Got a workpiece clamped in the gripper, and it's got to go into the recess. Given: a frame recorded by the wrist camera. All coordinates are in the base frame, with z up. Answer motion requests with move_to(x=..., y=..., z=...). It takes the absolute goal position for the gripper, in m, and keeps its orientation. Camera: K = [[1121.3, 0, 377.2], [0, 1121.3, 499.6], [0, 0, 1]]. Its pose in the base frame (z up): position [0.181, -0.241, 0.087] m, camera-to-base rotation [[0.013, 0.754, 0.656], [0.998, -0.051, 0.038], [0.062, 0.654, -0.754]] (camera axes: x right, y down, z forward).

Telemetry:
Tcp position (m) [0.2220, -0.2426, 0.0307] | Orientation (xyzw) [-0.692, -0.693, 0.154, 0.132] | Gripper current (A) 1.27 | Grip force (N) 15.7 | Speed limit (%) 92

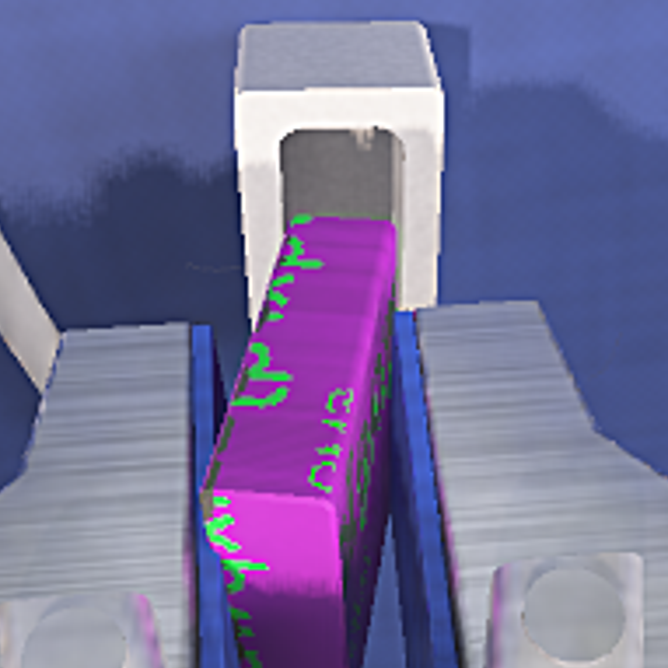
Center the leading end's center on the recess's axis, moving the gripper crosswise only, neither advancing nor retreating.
move_to(x=0.2236, y=-0.2427, z=0.0307)

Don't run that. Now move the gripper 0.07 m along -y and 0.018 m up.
move_to(x=0.2220, y=-0.3126, z=0.0487)

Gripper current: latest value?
1.27 A
